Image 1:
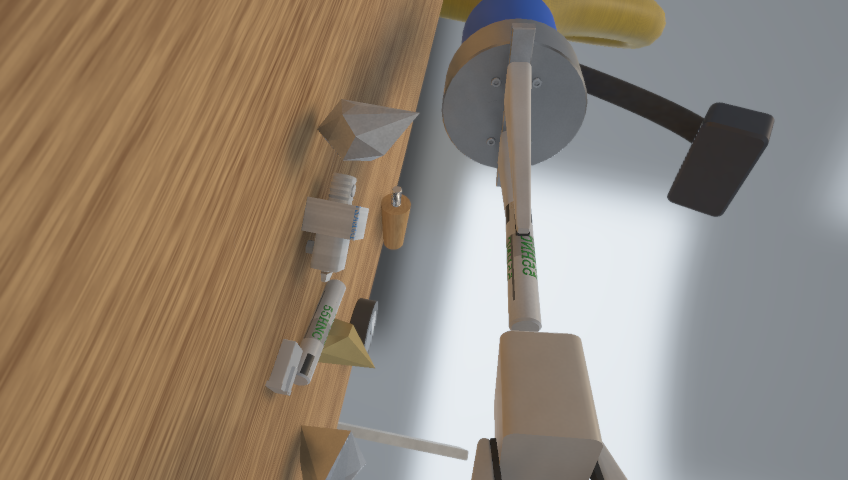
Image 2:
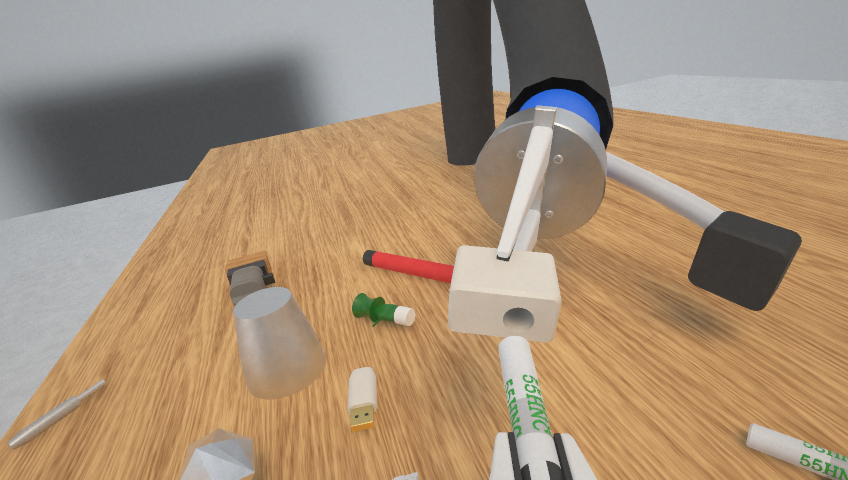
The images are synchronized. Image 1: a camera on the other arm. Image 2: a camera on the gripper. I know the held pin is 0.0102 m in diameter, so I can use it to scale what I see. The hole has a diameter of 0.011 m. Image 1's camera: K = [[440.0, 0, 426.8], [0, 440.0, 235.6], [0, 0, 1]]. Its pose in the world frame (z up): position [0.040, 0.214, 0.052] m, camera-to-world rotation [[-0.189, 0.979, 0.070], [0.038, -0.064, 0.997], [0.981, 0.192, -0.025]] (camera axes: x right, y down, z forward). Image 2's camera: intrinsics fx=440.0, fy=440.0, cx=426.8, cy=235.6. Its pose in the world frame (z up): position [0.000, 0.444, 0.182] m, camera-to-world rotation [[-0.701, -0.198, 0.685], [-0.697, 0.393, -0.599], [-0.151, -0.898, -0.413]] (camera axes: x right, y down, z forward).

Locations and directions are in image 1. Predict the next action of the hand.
Tilt the held pin's back end 7° away from the camera, pivoting on its tip. Move the held pin 1.3 mm right and 1.6 mm towards the camera. Then push it straight in.
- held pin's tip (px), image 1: x=525, y=328
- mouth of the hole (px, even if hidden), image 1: x=532, y=359
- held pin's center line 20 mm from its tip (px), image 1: x=522, y=278
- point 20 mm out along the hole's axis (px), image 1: x=527, y=306
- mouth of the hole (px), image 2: x=518, y=320
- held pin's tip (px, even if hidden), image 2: x=513, y=346
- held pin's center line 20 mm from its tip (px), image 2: x=523, y=393
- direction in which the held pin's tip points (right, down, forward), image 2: [0.03, -0.47, 0.88]
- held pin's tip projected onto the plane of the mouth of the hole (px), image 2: x=513, y=321
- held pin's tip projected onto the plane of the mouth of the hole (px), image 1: x=528, y=362

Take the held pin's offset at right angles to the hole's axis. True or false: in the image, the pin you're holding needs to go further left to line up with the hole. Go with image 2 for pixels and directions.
False

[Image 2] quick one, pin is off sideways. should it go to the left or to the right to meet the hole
to the right
